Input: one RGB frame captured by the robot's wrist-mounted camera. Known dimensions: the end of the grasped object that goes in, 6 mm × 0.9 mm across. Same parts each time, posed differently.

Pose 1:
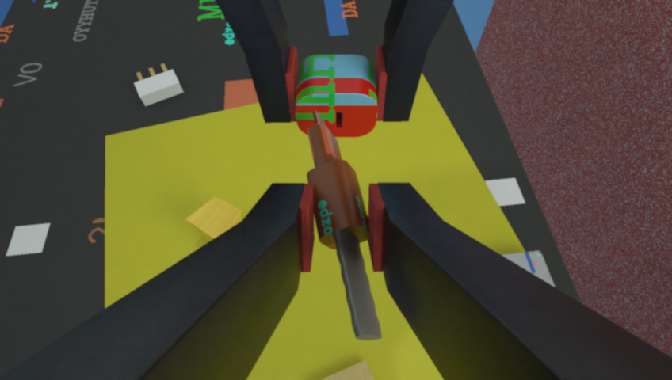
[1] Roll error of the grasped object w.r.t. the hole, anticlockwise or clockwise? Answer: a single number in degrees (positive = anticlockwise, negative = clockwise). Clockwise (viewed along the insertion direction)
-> 24
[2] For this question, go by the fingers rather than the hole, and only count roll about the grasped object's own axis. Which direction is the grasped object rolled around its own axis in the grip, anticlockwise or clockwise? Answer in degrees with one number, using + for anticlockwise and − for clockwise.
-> 23
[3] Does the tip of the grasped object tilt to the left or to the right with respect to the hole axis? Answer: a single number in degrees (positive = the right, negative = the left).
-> -11
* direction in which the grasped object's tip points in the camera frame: [-0.20, -0.86, 0.47]

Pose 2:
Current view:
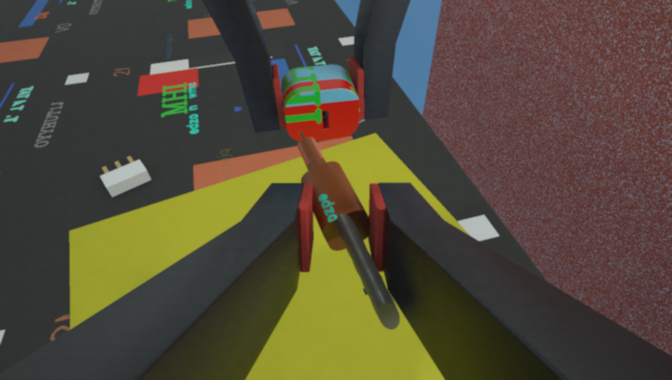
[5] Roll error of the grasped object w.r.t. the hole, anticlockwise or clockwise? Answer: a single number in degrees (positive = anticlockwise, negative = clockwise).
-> 15
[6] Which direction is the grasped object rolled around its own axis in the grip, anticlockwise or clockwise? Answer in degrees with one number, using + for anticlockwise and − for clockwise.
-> 16
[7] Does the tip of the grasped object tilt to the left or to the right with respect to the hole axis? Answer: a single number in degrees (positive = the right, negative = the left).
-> -10
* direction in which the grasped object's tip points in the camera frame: [-0.34, -0.66, 0.67]

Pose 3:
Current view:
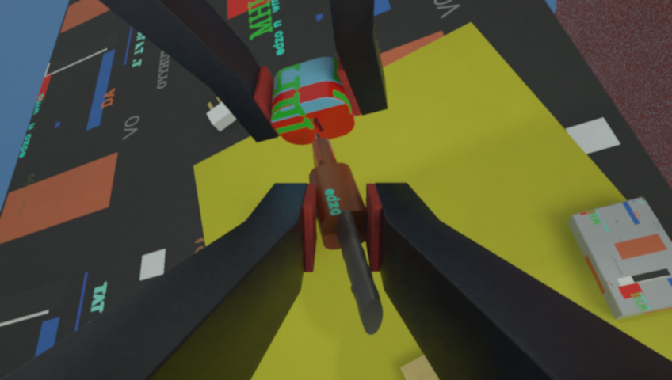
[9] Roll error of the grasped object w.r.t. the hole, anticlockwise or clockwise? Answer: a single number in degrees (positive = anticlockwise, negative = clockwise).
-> -19
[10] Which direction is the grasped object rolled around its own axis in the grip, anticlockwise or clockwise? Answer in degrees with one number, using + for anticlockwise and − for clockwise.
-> 2
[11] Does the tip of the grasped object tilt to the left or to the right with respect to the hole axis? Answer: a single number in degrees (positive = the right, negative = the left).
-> -10
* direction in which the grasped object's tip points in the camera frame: [-0.21, -0.65, 0.73]

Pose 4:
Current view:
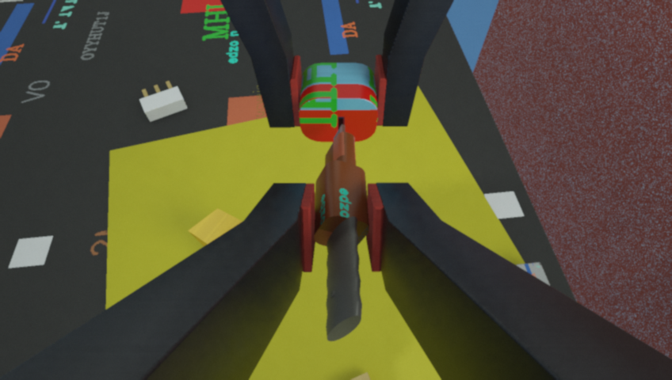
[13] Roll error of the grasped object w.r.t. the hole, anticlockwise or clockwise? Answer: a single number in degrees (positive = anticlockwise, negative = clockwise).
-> -24
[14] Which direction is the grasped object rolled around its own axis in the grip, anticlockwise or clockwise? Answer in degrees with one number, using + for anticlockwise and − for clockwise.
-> -24
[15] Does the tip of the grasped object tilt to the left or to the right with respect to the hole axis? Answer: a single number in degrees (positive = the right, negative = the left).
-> 0
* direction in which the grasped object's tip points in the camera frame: [-0.01, -0.74, 0.67]

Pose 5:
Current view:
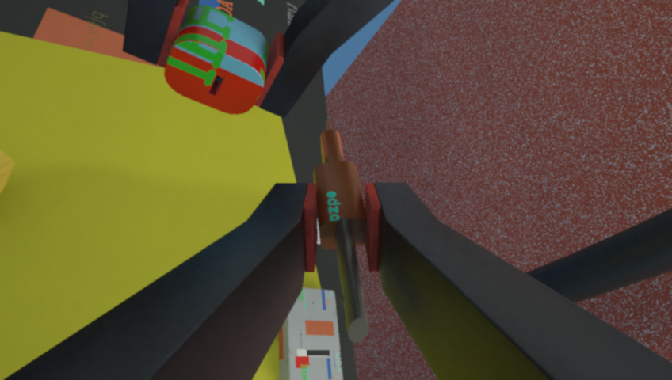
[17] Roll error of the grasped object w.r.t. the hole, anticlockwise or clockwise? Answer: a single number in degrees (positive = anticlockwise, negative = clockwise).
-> 32
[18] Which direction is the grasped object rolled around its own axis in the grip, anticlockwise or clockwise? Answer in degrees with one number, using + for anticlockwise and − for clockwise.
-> 0
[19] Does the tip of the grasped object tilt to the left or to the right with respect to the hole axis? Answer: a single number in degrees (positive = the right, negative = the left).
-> -5
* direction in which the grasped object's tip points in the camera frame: [-0.11, -0.76, 0.64]

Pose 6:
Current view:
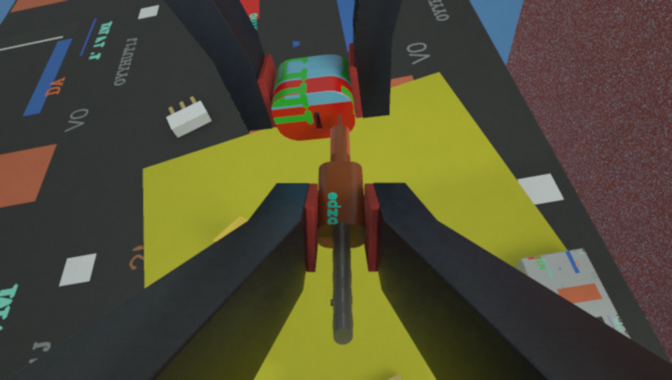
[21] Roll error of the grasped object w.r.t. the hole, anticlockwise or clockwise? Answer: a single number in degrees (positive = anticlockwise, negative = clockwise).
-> -8
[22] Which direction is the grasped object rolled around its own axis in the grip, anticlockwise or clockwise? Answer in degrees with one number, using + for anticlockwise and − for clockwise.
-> 0
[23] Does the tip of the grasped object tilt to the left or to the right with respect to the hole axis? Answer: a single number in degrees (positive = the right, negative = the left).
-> 0
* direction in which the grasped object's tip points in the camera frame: [-0.01, -0.82, 0.57]

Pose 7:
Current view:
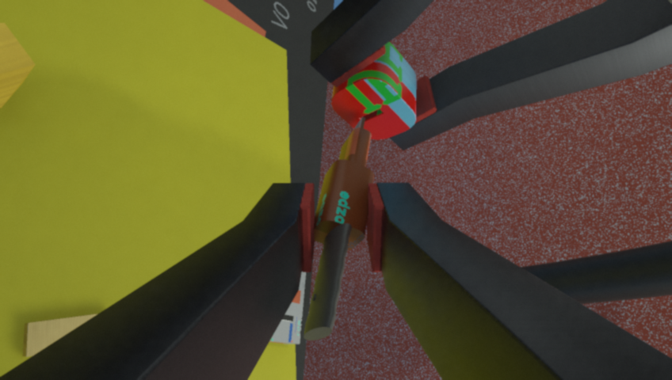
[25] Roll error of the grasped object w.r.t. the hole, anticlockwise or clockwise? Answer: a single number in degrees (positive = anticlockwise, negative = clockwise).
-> 28
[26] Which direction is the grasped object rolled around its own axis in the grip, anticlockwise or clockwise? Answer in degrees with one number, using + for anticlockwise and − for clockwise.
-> -22
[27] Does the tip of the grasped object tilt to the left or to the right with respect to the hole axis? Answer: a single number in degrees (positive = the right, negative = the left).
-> 4
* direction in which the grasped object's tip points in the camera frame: [0.17, -0.80, 0.57]

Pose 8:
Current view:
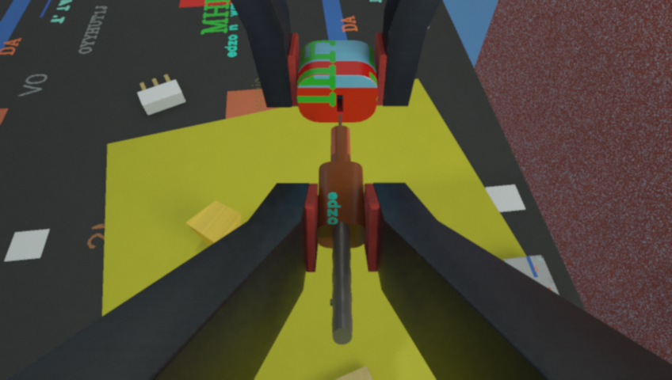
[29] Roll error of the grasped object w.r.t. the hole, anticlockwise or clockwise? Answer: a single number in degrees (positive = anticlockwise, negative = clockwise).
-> 0
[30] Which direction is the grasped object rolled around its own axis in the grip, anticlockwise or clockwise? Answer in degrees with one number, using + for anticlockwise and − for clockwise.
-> 0
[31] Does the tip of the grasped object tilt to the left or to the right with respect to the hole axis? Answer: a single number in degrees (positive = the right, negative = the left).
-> 0
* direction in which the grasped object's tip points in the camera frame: [0.00, -0.82, 0.57]
